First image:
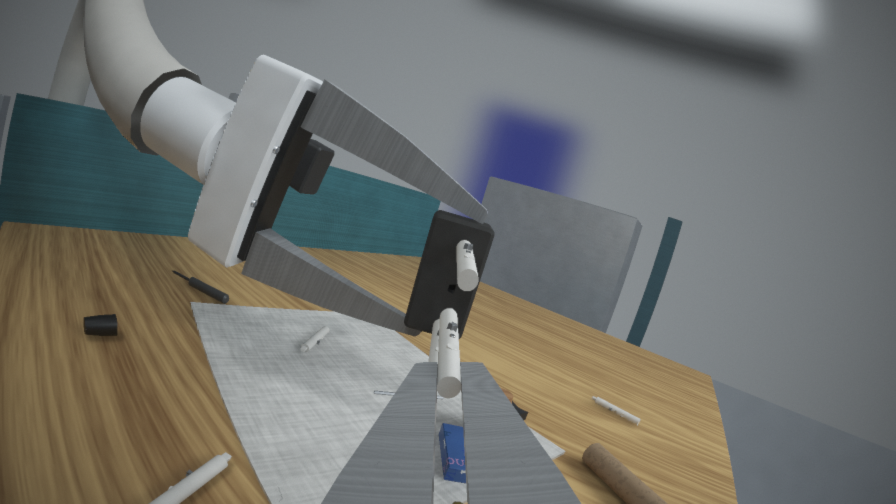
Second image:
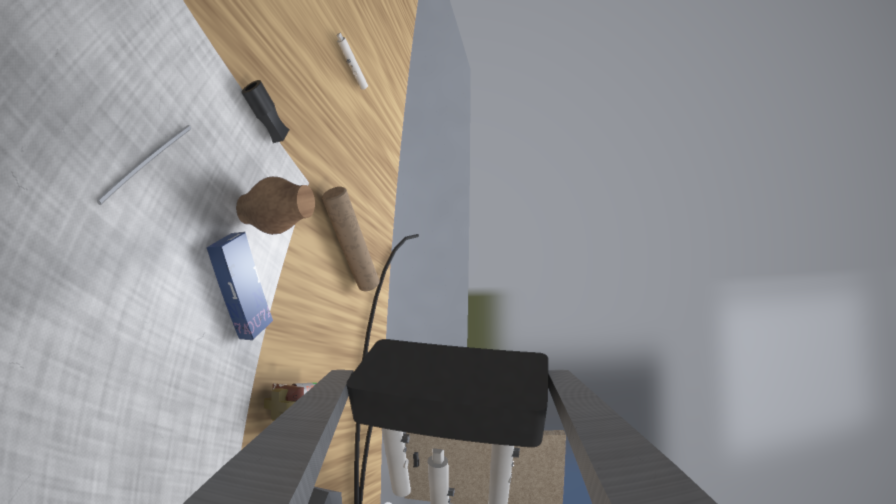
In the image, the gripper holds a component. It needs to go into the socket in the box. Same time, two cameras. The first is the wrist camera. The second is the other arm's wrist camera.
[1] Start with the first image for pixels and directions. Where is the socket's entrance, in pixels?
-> (451, 288)

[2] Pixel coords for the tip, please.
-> (448, 312)

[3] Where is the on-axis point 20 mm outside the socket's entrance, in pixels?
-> (451, 301)

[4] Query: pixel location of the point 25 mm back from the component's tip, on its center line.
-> (448, 335)

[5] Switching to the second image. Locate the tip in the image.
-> (437, 451)

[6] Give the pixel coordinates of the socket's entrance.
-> (444, 404)

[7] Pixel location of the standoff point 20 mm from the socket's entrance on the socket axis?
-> (446, 442)

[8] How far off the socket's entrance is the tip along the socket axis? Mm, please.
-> 26 mm

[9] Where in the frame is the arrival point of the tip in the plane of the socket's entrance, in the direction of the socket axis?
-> (434, 404)

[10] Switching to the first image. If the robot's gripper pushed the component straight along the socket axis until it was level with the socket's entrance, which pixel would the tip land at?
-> (449, 294)

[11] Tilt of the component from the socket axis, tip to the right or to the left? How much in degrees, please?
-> 1° left

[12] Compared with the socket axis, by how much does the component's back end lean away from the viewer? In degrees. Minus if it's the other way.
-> 1

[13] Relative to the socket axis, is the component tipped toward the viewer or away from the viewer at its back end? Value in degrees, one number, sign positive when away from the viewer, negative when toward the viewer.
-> 1

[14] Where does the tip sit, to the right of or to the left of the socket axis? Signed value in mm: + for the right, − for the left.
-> -1

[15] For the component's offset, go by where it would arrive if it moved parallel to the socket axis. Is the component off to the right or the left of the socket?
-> It's off to the left.

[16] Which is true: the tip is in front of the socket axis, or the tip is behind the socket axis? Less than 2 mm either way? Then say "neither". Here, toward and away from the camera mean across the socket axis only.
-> behind

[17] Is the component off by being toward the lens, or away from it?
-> Away from the lens, 3 mm.
